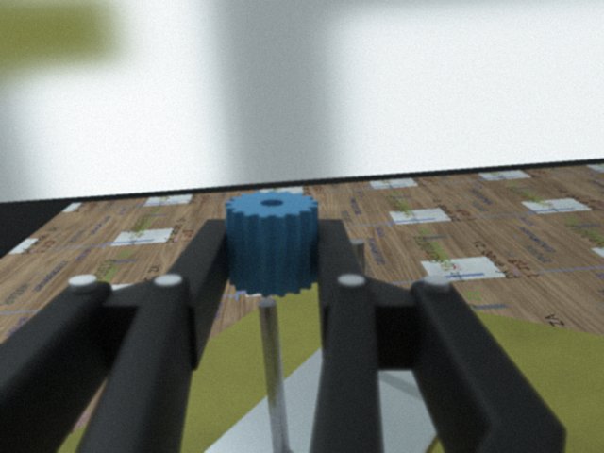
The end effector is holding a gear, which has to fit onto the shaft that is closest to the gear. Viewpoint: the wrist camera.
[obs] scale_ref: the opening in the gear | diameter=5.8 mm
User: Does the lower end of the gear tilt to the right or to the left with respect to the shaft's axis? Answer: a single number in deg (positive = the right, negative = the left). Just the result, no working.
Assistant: -4
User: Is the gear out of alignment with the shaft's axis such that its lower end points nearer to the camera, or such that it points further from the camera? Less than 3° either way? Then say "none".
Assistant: none
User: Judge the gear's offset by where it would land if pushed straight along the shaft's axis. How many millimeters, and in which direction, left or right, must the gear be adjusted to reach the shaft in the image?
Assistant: 2 mm, left
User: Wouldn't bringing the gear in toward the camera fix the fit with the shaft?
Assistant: No
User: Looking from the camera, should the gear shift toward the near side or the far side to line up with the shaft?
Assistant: Far side
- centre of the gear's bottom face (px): (273, 278)
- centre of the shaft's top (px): (267, 302)
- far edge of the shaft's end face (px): (266, 298)
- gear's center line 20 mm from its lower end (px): (272, 203)
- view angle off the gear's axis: 66°
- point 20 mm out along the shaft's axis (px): (260, 231)
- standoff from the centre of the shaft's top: 8 mm
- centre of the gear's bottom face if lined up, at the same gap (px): (264, 274)
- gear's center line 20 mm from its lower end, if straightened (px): (266, 203)
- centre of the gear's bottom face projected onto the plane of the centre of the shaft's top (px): (275, 306)
